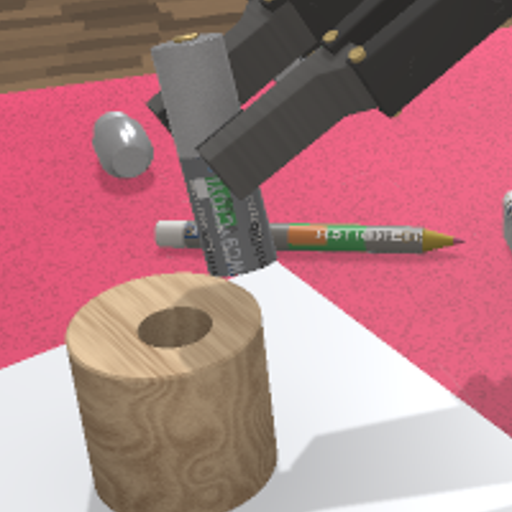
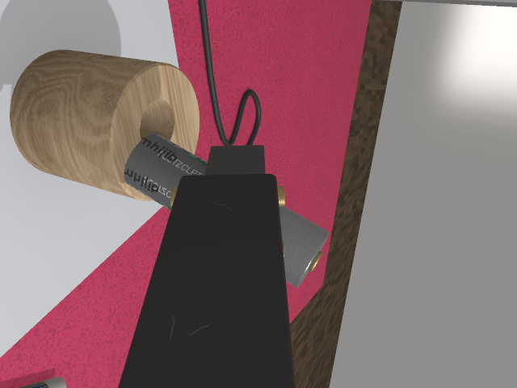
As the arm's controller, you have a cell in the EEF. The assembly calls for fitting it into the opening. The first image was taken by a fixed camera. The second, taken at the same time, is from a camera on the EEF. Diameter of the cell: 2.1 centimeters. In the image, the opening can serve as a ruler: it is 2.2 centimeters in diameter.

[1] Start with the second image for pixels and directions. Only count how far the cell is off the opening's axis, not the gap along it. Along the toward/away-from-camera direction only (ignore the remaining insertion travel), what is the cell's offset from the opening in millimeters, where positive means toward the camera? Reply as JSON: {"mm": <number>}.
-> {"mm": 20}
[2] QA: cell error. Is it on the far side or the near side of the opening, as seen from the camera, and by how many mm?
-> Near side, 20 mm
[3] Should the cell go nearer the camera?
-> No
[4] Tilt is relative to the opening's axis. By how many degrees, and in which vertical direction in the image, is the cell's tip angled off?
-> 16° up
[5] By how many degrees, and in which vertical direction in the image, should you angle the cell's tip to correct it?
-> 16° down
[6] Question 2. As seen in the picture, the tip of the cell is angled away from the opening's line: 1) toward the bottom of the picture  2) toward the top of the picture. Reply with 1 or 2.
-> 2
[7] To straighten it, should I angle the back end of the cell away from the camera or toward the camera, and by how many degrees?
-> Toward the camera, 10 degrees
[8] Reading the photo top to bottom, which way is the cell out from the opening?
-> Toward the bottom
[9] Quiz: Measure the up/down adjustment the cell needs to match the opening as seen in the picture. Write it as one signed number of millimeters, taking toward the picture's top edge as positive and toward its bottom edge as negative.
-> +13 mm
